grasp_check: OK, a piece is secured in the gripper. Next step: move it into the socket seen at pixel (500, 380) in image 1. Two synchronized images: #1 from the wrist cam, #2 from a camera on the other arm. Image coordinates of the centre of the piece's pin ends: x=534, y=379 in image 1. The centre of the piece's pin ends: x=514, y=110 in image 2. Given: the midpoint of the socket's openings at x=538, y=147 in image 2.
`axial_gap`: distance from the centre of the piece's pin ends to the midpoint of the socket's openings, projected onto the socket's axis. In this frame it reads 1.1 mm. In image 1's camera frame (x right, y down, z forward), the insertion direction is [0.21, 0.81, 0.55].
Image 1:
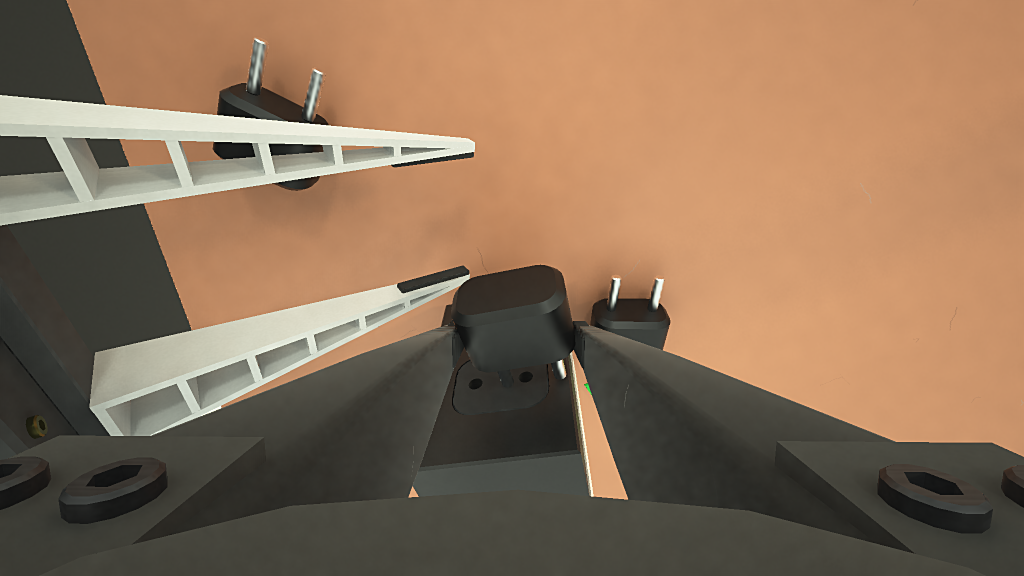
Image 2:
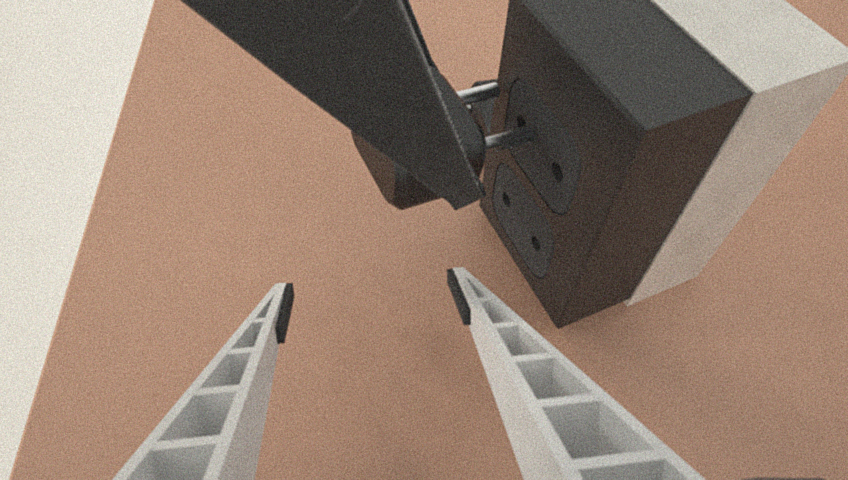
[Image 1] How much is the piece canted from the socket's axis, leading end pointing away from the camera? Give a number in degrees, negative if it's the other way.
5
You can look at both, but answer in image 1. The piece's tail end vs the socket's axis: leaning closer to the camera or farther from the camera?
closer
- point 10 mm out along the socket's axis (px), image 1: x=494, y=361
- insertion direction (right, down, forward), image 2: [0.91, -0.33, 0.24]
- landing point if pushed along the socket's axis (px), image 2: x=517, y=109
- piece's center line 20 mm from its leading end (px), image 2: x=450, y=127
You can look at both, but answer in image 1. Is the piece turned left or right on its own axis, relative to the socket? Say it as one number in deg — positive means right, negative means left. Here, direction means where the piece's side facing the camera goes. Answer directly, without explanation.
0
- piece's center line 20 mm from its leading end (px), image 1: x=522, y=341
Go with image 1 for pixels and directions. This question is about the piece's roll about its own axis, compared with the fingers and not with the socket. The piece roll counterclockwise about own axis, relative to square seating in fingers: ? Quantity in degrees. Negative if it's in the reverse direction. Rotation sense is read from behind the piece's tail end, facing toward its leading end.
1
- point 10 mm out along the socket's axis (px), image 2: x=506, y=158
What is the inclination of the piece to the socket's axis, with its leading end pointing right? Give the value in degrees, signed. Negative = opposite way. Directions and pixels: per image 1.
2
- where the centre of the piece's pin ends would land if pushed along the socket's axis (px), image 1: x=534, y=381
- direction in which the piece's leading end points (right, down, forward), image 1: [0.23, 0.75, 0.61]
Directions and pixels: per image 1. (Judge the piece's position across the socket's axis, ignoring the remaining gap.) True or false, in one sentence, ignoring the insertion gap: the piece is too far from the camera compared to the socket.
False, it is not too far from the camera.
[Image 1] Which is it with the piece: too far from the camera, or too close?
Too close to the camera, 5.5 mm.
